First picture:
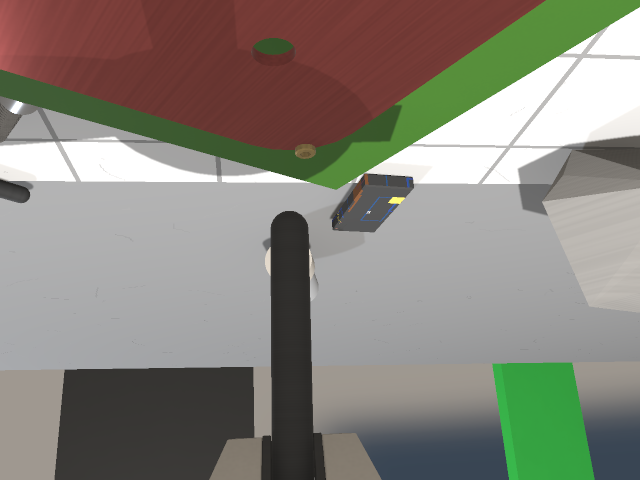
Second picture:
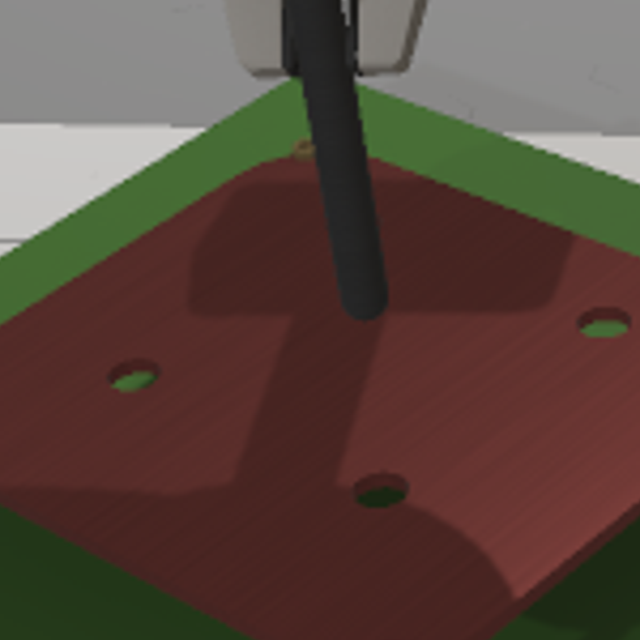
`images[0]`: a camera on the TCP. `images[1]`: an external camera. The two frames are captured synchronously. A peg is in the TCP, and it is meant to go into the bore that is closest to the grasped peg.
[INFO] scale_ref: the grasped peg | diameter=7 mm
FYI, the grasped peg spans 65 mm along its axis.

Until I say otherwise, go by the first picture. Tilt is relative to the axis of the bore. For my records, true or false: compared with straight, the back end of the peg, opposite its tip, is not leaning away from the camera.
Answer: False
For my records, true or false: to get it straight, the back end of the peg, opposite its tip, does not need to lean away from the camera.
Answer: True
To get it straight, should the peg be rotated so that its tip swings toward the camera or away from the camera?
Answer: Away from the camera
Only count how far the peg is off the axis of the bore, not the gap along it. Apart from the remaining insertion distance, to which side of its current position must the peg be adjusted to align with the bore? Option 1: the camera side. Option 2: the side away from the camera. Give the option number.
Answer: 1
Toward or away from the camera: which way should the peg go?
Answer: Toward the camera
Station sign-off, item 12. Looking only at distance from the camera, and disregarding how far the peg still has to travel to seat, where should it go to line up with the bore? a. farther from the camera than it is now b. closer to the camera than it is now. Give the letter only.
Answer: b
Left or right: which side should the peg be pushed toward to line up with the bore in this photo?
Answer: left
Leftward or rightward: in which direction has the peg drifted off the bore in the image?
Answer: Rightward
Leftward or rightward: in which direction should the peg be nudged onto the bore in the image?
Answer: Leftward
